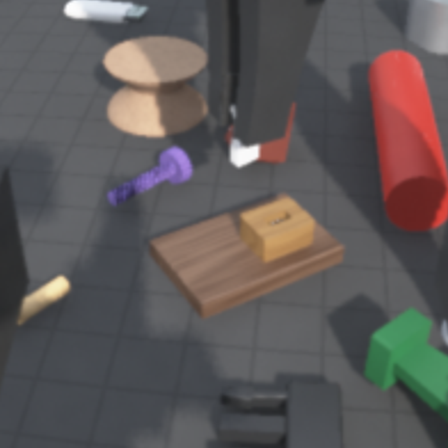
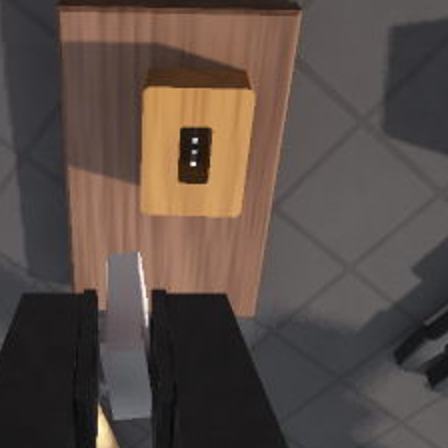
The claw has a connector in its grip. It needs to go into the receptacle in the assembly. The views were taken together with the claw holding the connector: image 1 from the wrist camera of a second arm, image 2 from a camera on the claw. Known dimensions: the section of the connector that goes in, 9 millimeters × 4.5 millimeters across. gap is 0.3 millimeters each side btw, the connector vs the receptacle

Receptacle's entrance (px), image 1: [277, 217]
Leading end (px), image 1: [244, 159]
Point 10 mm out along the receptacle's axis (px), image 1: [279, 195]
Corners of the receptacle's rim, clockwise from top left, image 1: [262, 218], [284, 210], [292, 217], [270, 225]
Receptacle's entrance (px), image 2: [194, 156]
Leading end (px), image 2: [127, 278]
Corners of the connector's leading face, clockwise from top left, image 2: [107, 253], [139, 249], [147, 301], [116, 305]
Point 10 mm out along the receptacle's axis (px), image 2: [195, 183]
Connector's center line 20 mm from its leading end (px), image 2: [128, 373]
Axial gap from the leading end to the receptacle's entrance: 2.25 cm
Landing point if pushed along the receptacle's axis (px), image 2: [136, 205]
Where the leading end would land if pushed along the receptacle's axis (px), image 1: [242, 211]
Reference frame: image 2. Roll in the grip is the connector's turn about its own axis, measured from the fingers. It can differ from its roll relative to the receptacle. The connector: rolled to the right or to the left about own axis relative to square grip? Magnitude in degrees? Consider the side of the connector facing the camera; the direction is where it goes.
Left, 8 degrees
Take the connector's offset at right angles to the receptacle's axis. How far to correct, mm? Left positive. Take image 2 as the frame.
-9.2 mm
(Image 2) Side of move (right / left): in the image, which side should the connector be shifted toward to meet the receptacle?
Right
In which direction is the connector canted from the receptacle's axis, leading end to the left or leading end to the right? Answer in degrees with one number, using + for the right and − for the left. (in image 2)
-4
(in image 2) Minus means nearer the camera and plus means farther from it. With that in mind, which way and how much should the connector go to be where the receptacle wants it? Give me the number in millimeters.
-9.1 mm
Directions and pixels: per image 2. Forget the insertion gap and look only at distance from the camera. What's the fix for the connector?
Move it toward the camera.
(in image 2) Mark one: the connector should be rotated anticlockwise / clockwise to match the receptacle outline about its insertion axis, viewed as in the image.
clockwise
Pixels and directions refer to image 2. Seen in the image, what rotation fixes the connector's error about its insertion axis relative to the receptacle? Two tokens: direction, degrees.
clockwise 8
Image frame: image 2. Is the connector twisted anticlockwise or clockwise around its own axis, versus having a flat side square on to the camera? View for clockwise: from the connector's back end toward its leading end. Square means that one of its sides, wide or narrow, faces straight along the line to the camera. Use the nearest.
Anticlockwise
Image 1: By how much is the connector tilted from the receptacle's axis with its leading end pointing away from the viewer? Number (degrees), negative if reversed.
3
